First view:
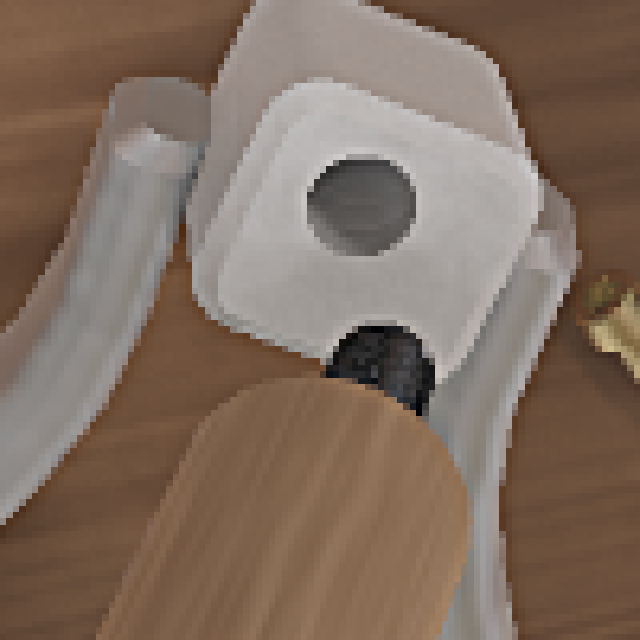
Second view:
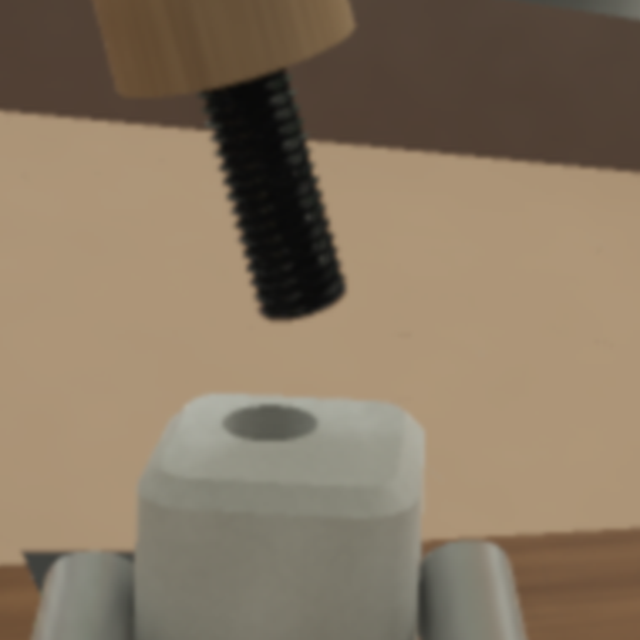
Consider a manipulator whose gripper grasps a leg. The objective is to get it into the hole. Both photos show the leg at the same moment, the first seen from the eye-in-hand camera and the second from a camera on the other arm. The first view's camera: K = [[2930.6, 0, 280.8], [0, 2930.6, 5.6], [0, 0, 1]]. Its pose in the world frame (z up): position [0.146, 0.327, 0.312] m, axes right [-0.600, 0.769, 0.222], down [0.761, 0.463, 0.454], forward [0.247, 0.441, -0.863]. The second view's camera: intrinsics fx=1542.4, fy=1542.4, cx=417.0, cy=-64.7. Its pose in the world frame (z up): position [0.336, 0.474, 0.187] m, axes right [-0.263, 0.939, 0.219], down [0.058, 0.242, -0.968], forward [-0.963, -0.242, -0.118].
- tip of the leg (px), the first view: [384, 368]
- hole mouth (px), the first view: [361, 206]
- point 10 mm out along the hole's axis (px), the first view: [374, 263]
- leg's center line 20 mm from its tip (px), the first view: [329, 497]
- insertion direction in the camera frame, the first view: [-0.07, -0.36, 0.93]
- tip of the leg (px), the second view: [304, 302]
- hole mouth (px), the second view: [270, 422]
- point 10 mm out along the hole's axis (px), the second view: [273, 312]
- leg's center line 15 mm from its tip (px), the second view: [258, 134]
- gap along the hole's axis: 13.0 mm
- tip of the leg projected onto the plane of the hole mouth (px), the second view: [299, 452]
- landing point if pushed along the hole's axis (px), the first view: [367, 289]

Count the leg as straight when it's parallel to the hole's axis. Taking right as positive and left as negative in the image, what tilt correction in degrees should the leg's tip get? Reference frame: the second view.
-16°

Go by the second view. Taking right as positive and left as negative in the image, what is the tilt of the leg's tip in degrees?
16°

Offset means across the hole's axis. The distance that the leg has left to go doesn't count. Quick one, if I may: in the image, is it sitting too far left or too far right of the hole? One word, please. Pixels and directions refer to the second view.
right

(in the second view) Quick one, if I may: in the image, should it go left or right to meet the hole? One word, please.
left

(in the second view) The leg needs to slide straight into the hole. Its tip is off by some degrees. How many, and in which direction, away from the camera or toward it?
4 degrees, away from the camera.

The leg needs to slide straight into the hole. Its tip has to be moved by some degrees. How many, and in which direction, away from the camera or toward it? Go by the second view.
4 degrees, toward the camera.

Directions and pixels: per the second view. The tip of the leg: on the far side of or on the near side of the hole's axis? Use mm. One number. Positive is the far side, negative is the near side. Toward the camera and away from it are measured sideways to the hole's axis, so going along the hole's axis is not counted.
-6.6

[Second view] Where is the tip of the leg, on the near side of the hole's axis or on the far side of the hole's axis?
near side

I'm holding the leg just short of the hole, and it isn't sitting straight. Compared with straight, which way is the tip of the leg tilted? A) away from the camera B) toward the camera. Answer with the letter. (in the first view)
A

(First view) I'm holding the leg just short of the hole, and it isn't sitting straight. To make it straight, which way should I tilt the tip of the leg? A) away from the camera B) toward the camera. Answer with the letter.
B

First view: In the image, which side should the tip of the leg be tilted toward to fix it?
Left

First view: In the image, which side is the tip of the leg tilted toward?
Right

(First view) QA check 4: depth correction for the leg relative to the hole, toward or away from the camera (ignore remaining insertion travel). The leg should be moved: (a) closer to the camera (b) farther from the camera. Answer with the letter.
a

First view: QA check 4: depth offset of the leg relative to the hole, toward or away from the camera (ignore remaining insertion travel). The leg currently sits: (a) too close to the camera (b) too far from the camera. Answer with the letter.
b
